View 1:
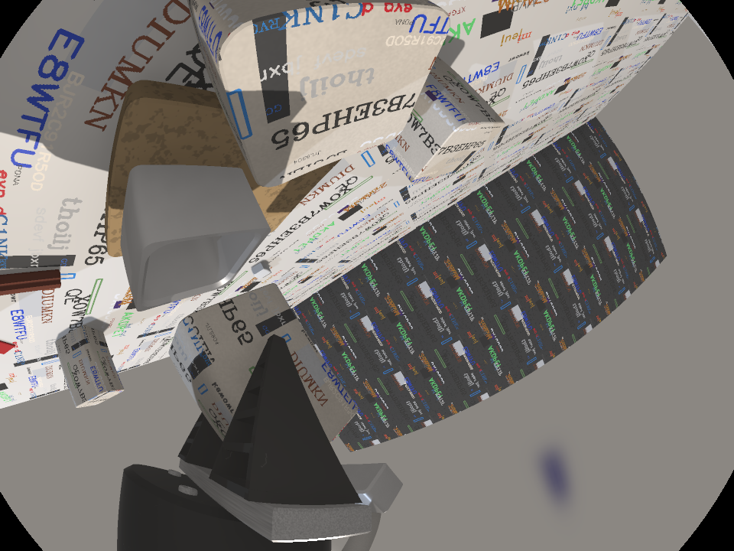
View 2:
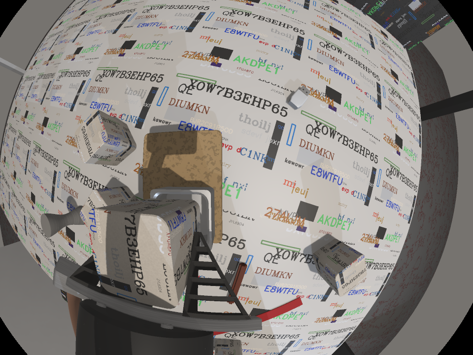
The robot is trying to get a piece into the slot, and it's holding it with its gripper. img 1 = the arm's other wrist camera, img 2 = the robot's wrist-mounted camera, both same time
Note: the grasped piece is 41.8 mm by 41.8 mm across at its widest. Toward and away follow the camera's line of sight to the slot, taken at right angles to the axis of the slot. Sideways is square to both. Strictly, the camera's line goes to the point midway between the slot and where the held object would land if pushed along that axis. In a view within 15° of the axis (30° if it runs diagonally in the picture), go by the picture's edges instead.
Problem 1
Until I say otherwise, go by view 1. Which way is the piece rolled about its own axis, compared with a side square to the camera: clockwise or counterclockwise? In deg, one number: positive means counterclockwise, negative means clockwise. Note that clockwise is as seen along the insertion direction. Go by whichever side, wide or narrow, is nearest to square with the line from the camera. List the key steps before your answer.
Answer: Across its leading end, its midline runs from (172, 339) to (257, 303)
Square to the camera, that would run from (174, 344) to (262, 295)
So it's rolled about 26° clockwise
So: -26
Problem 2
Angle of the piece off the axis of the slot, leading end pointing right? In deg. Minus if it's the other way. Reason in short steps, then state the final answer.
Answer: Leading end at (218, 319)
20 mm back along its center line: (244, 365)
If it were straight, that would be at (242, 366)
The difference has a component of 2.6 px right
At about 2.55 px/mm, that's 2.6 / 2.55 = 1.0 mm
Its rear end leans asin(1.0 / 20) = 3° that way, so its leading end points left
So: -3
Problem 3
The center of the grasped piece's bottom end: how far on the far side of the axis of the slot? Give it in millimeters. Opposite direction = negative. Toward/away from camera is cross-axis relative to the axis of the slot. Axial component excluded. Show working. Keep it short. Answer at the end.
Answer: View 1: leading end at (218, 319), slot at (197, 271)
View 2: leading end at (171, 228), slot at (179, 221)
Let g be the gap along the axis, d the offset away from view 1's camera, and s the offset to the right in view 1
s ≈ 0.3 mm
In view 1 it looks 19.9 mm out along the axis: 0.92 g + 0.39 d = 19.9
In view 2 it looks 8.1 mm out along the axis: 0.38 g - 0.88 d - 0.29 s = 8.1
Solving: g = 21.6 mm, d = 0.0 mm
So: 0.0
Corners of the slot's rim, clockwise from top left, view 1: (153, 249), (262, 233), (224, 284), (143, 307)
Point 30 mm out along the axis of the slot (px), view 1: (227, 340)
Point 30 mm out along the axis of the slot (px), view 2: (167, 232)
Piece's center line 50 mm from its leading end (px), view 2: (134, 256)
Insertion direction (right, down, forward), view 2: [-0.03, -0.01, 1.00]
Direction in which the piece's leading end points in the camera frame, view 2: [0.00, 0.04, 1.00]
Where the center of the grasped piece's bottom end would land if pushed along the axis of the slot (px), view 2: (179, 220)
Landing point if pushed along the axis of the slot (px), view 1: (197, 271)
